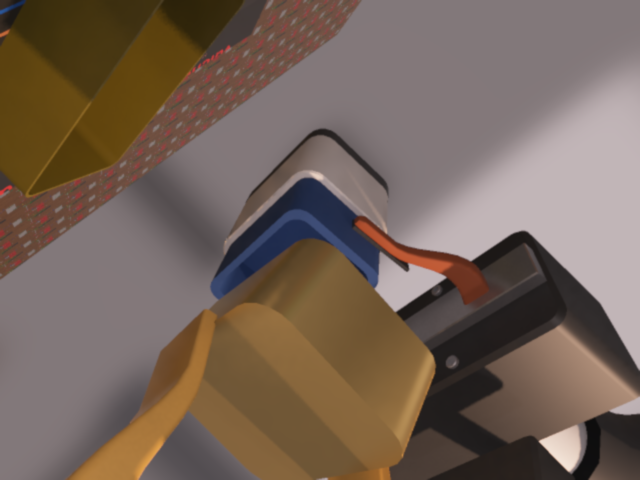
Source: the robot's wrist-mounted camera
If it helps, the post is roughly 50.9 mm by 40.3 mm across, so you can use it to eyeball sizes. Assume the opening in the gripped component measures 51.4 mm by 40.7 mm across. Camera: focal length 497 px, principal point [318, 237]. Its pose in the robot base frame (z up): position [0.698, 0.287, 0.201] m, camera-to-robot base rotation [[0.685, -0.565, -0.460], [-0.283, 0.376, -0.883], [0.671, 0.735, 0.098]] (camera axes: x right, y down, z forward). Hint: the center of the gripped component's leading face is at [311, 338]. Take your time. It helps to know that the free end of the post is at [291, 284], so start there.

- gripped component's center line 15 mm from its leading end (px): [283, 380]
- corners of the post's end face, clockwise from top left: [203, 288], [297, 202], [386, 280], [287, 351]
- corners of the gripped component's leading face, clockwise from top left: [203, 311], [318, 225], [451, 373], [307, 419]
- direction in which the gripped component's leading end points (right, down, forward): [0.45, -0.52, 0.73]
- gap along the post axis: 39.8 mm
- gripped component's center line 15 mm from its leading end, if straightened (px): [302, 383]
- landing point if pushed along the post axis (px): [328, 253]

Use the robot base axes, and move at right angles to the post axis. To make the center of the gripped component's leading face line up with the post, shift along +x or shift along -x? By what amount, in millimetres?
19.0 mm -x

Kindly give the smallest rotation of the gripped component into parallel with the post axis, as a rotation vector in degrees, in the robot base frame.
[12, 3, -15]

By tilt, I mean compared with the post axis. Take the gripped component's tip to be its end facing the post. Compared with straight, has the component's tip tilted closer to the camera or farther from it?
Closer to the camera.

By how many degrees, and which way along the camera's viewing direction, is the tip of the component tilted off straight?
7° toward the camera

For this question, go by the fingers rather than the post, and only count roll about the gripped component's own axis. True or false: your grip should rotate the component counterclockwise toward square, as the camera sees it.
False

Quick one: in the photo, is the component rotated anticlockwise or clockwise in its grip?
It's rotated anticlockwise in its grip.

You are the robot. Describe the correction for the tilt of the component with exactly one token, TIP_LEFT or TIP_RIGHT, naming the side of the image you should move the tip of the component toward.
TIP_LEFT

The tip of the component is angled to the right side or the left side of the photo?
It is angled to the right side.

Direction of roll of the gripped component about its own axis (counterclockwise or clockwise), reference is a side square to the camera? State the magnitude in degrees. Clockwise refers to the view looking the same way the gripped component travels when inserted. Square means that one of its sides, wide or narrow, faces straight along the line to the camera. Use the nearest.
19° clockwise

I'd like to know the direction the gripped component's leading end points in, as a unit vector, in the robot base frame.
[0.26, -0.97, -0.01]

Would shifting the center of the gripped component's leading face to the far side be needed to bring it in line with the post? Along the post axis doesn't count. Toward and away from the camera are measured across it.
yes

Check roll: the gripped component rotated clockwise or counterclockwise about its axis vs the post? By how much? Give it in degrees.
0°
